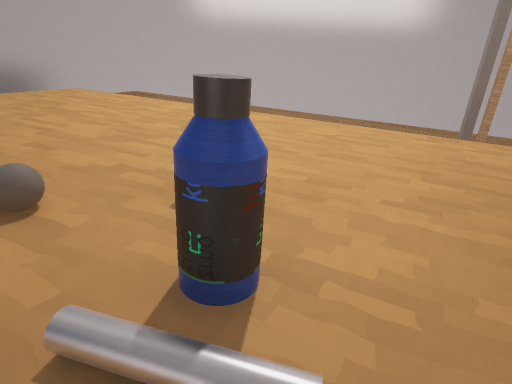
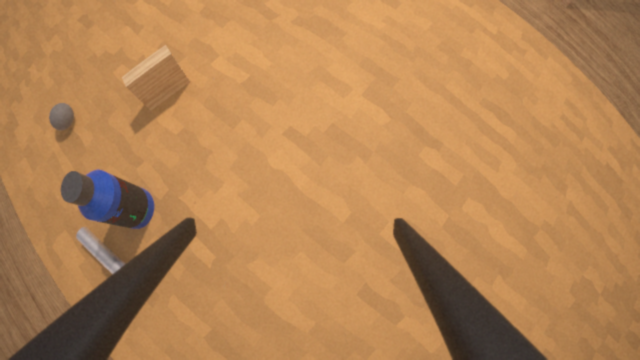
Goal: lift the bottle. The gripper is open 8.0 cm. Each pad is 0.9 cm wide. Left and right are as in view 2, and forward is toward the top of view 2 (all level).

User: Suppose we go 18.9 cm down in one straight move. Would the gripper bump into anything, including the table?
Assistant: No.
